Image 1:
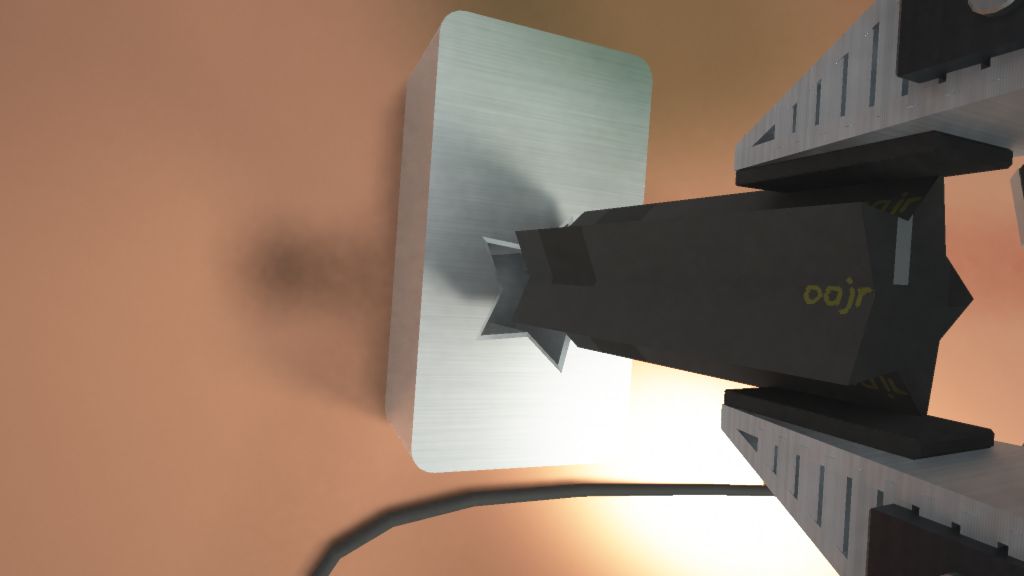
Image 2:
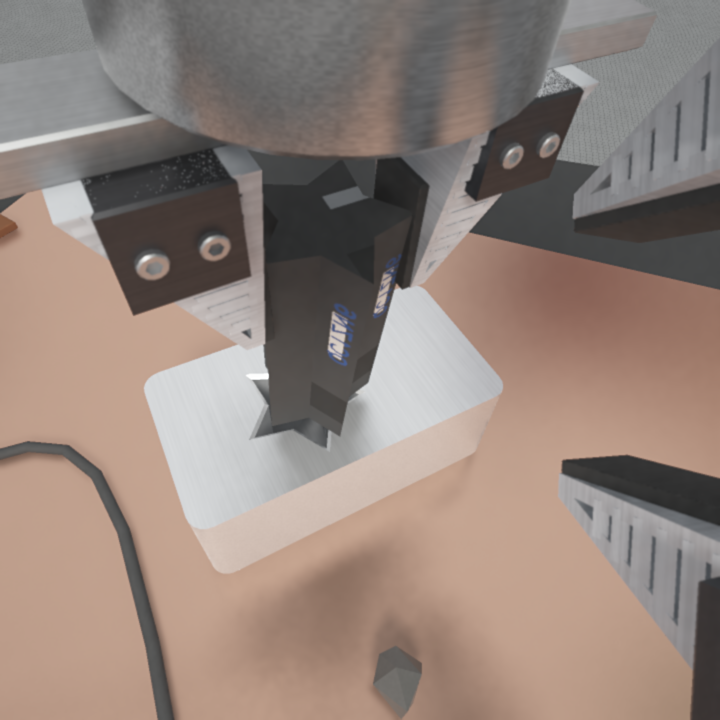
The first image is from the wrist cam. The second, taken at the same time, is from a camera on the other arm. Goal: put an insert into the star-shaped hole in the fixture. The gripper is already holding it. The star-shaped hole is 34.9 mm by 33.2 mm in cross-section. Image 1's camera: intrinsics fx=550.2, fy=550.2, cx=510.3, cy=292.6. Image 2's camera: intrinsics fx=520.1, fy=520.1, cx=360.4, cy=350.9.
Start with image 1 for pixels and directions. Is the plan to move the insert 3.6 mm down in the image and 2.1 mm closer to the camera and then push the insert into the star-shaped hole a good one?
Not yet. Tilt the insert's rear end 9.5° closer to the camera, pivoting on its leading end. Then make that move, and slide it straight in.
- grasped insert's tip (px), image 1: (563, 278)
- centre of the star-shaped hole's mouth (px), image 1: (543, 293)
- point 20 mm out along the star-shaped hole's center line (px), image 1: (584, 296)
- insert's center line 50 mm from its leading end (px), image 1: (756, 288)
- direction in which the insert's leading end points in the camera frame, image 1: [-0.51, -0.05, 0.86]
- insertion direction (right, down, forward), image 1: [-0.37, -0.04, 0.93]
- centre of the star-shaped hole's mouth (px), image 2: (301, 399)
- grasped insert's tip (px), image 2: (314, 389)
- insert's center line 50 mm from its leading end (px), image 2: (322, 288)
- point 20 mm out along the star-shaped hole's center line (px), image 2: (297, 359)
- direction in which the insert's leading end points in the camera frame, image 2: [-0.12, 0.51, 0.85]
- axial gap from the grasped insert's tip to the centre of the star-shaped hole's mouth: 5.6 mm
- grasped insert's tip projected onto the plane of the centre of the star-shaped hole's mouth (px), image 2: (314, 400)
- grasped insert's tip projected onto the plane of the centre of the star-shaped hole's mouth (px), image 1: (552, 278)
